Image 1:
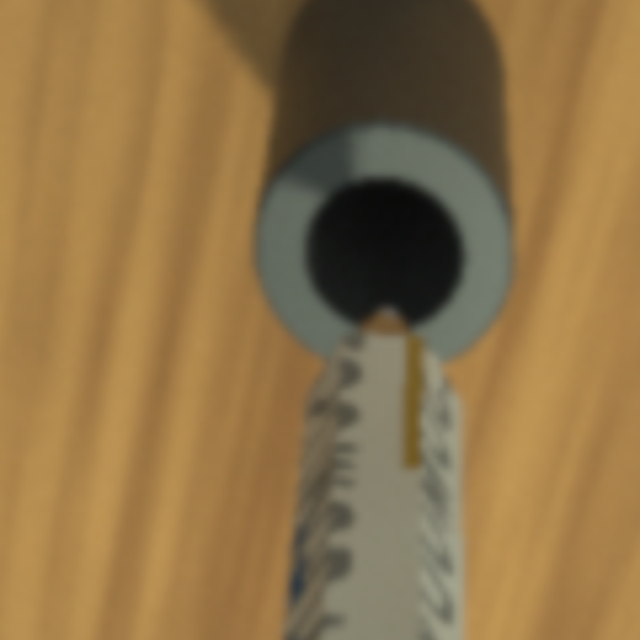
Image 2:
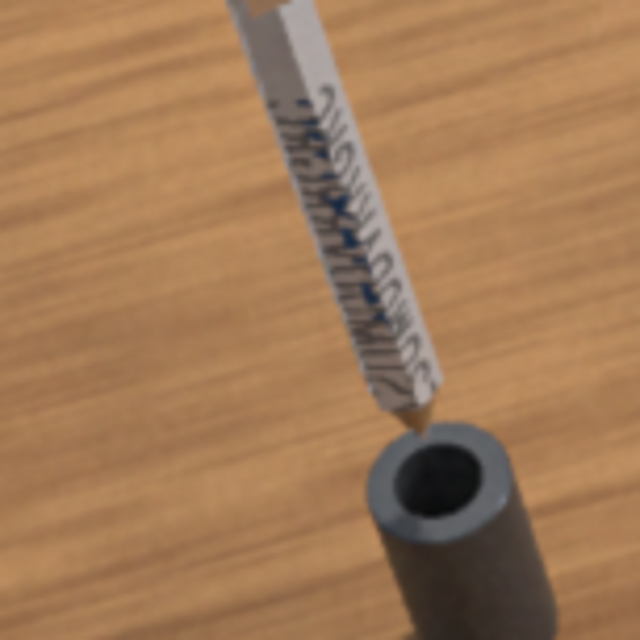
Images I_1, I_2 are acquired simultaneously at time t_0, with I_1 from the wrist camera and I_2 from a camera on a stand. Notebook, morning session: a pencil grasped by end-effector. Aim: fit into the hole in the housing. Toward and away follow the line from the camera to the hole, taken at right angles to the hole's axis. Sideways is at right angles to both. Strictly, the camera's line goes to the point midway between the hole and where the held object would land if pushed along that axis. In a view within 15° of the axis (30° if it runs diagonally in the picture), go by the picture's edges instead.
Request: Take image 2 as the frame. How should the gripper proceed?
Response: It's lined up and straight, so push it straight in.
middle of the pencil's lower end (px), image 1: (386, 316)
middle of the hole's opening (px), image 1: (384, 256)
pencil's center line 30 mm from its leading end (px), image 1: (378, 530)
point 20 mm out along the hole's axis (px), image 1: (378, 379)
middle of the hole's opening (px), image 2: (438, 480)
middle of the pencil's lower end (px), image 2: (424, 436)
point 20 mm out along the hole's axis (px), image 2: (408, 395)
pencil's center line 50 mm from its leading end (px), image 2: (343, 209)
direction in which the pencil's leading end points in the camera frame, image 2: [0.08, 0.62, 0.78]
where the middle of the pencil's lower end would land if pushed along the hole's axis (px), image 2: (438, 478)
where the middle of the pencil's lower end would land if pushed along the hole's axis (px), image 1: (389, 258)
